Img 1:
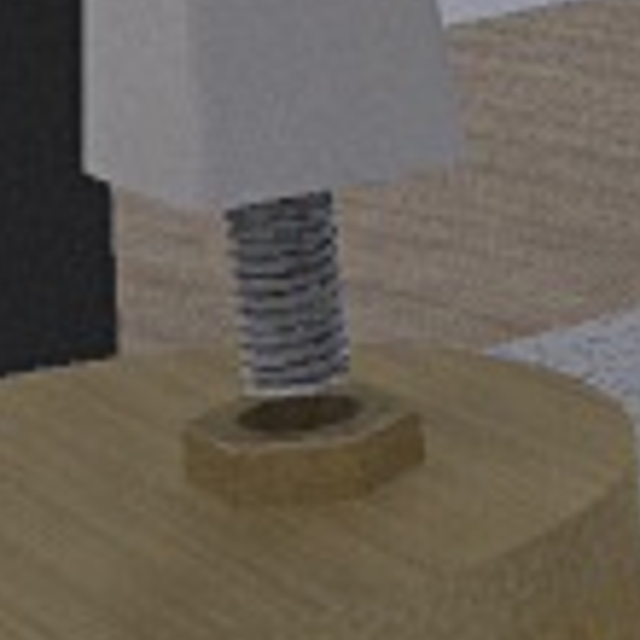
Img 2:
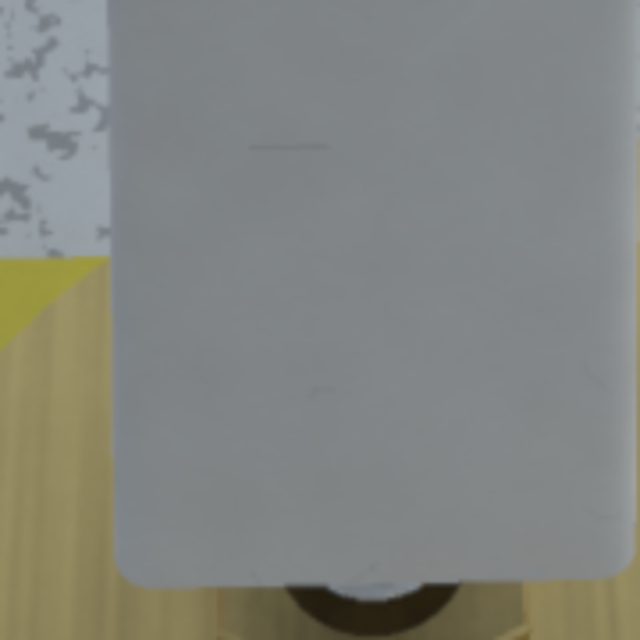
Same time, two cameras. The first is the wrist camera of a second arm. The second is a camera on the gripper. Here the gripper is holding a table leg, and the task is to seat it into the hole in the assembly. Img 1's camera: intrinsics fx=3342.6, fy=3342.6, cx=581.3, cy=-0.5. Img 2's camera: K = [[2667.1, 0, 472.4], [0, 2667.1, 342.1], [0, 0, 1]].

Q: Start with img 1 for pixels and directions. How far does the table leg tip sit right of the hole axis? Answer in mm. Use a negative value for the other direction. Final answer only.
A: 0
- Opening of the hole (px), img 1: (299, 412)
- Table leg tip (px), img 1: (296, 382)
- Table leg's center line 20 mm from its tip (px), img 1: (274, 160)
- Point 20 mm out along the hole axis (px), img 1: (277, 192)
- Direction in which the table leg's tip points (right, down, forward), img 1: [0.08, 0.98, 0.16]
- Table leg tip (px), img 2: (372, 527)
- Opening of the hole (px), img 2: (372, 548)
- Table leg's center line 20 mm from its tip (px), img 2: (371, 353)
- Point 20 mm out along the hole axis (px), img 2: (372, 380)
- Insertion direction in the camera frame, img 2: [-0.03, 0.51, 0.86]
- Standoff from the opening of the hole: 3 mm
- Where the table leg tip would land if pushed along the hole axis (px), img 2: (372, 548)
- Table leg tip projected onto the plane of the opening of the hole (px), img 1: (299, 412)
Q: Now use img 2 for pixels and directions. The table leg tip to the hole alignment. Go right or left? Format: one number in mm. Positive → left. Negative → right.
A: 0
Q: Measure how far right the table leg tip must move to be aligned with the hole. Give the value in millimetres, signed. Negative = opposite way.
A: 0
